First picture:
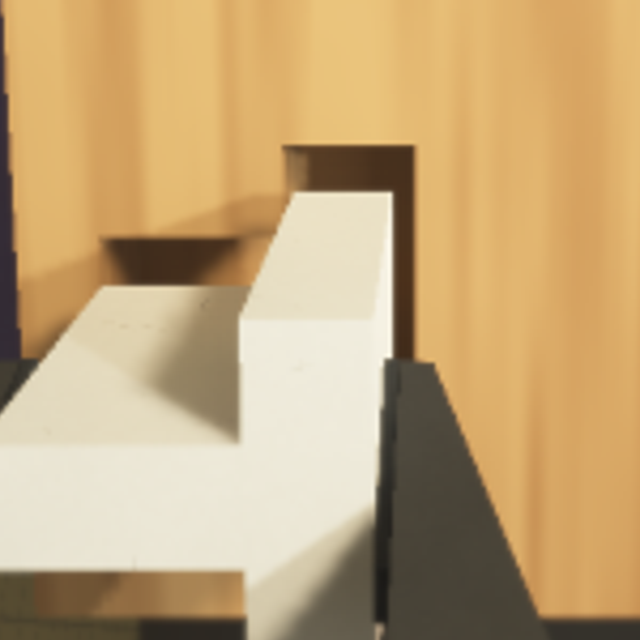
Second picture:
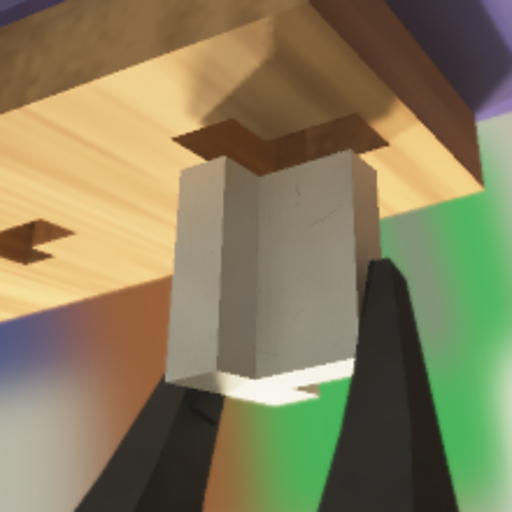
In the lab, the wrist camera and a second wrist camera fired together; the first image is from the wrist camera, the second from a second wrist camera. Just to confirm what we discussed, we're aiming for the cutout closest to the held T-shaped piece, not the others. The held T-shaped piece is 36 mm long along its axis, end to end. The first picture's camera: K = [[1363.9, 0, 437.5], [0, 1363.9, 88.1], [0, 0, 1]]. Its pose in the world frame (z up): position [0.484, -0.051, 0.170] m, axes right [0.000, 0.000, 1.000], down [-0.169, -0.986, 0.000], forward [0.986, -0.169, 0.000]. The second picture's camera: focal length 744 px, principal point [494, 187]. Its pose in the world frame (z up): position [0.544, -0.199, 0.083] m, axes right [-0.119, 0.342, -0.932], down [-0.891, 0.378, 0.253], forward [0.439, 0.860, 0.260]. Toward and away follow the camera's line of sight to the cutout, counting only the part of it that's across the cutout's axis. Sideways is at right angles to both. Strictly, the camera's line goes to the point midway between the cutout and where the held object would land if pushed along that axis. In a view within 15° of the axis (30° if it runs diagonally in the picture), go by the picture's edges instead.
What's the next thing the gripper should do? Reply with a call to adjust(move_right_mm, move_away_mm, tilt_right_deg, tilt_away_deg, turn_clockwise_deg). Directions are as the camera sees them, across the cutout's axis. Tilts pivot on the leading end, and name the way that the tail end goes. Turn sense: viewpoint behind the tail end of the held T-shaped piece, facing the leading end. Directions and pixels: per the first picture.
adjust(-0.3, -1.1, 0, 0, 0)
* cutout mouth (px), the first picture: [258, 299]
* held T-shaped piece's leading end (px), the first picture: [248, 332]
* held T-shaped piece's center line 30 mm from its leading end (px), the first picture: [192, 470]
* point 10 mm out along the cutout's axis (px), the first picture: [244, 334]
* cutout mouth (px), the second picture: [299, 152]
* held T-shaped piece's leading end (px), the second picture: [296, 180]
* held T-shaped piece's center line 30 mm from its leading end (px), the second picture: [297, 342]
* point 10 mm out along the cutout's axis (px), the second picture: [299, 200]
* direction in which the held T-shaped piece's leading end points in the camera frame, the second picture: [-0.12, -0.89, 0.44]
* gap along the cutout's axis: 6 mm
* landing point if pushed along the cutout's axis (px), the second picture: [296, 149]
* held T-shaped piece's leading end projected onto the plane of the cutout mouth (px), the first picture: [257, 310]
